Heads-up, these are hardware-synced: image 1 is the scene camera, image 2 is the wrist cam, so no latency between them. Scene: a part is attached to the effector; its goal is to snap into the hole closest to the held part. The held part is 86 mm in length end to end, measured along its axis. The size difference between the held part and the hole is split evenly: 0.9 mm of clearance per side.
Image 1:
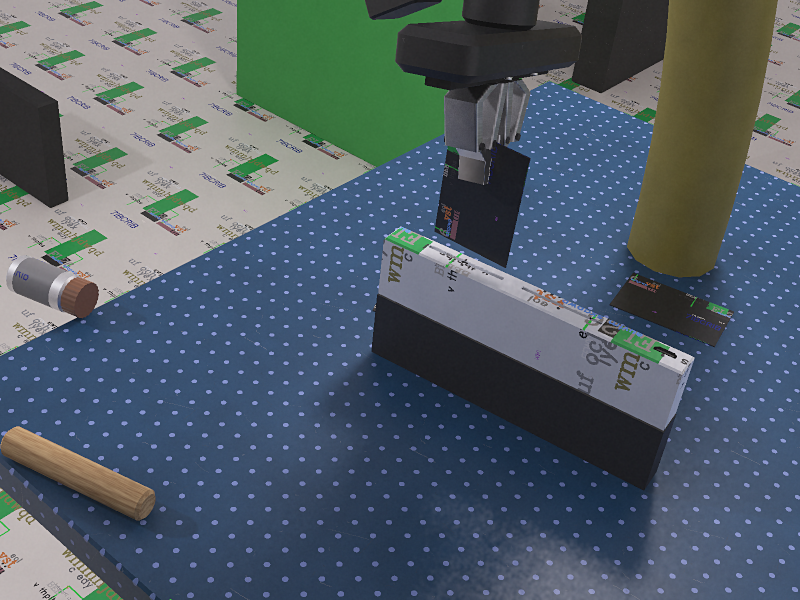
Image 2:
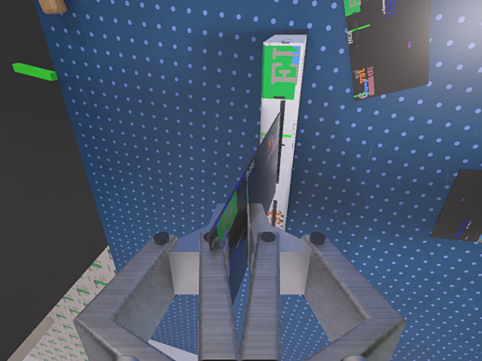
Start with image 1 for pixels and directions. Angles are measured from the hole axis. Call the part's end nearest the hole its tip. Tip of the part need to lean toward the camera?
Yes

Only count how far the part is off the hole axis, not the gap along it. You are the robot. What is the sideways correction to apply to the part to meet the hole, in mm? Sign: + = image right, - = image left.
-1.3 mm

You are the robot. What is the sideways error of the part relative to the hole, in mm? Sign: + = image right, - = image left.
+1.3 mm

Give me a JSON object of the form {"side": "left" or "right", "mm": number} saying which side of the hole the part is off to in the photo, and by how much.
{"side": "right", "mm": 1.3}
